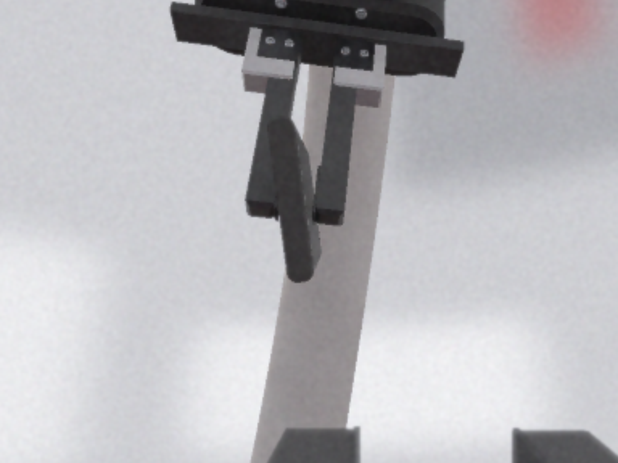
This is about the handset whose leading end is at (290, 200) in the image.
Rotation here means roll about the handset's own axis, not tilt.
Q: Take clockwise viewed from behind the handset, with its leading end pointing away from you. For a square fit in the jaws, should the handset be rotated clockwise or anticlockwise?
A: anticlockwise
